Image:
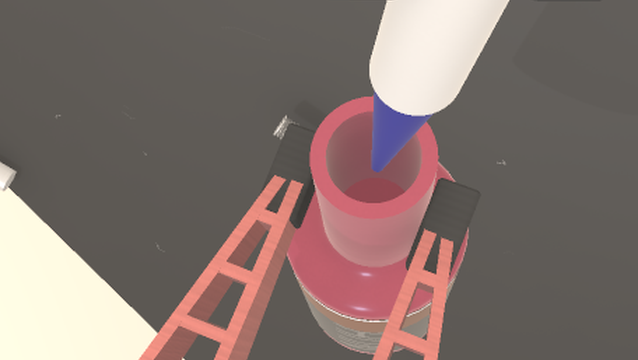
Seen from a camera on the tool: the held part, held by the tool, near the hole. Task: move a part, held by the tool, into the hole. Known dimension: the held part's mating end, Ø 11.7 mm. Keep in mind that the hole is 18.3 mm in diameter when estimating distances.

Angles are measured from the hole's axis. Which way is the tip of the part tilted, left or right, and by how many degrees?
Left, 7 degrees
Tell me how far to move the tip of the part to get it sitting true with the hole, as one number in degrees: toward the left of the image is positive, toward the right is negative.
-7°
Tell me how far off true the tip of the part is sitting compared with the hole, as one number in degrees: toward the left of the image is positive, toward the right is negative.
7°
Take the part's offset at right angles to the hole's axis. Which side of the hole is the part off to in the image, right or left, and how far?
Right, 1 mm
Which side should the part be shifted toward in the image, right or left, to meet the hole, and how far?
Left, 1 mm
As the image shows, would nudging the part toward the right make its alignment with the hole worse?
Yes
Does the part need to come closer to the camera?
No.
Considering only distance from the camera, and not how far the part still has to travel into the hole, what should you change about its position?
Move it farther from the camera
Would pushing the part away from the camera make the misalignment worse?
No
